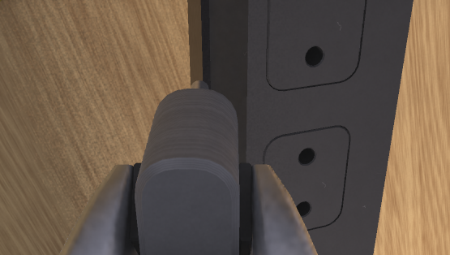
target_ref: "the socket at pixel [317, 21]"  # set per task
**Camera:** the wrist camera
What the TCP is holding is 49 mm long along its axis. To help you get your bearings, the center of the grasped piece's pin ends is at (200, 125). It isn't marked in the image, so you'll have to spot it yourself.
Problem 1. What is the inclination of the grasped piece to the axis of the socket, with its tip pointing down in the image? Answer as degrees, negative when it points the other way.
0
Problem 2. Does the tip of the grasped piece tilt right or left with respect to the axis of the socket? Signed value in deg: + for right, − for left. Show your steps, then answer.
Tip at (200, 125)
30 mm back along its center line: (194, 187)
If it were straight, that would be at (247, 181)
The difference has a component of 50.6 px left
At about 4.68 px/mm, that's 50.6 / 4.68 = 10.8 mm
Its tail end leans asin(10.8 / 30) = 21° that way, so its tip points right
Final answer: 21
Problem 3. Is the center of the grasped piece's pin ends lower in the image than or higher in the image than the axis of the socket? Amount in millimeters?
lower, 18.6 mm
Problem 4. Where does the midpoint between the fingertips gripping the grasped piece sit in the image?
(195, 179)
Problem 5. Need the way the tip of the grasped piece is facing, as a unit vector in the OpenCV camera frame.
[0.00, -0.52, 0.85]
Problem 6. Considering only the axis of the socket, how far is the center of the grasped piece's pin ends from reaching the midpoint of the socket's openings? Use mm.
12.5 mm
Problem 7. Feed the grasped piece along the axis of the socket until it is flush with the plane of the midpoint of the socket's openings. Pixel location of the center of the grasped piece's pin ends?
(185, 106)
